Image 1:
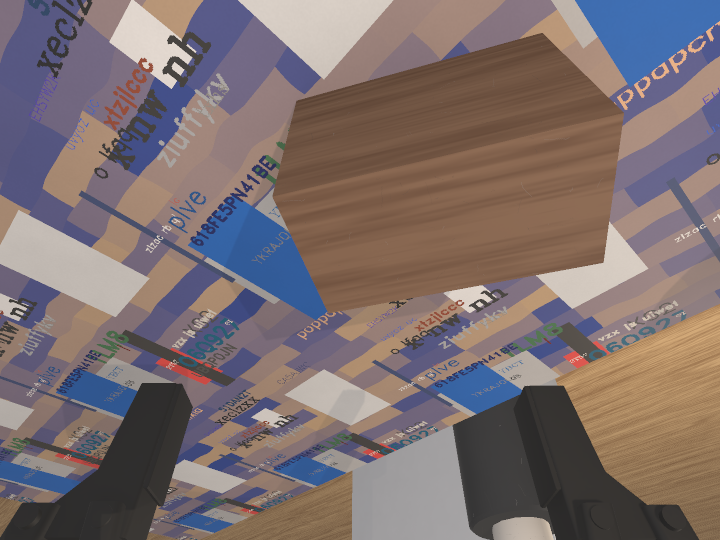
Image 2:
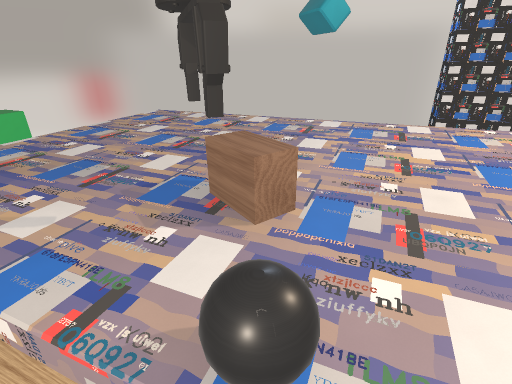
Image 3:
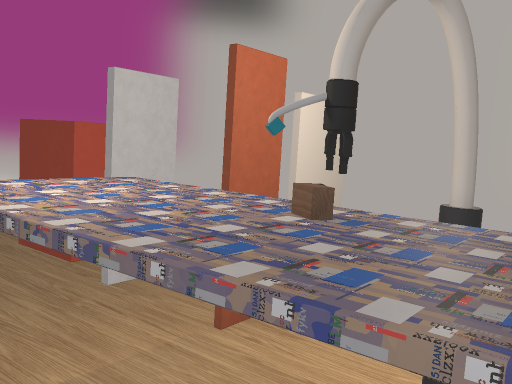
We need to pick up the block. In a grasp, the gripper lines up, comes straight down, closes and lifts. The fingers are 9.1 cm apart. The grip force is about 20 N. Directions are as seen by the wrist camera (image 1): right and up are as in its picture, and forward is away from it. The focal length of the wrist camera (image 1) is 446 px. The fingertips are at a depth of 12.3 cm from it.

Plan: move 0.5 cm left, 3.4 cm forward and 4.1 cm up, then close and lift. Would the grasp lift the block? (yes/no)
no

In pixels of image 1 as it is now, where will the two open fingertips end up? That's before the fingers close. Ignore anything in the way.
[211, 252] and [470, 254]

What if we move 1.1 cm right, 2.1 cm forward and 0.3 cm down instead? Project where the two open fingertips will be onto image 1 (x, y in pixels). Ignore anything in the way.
[245, 385] and [527, 386]

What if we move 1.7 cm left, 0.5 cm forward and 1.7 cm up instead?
[135, 332] and [453, 334]
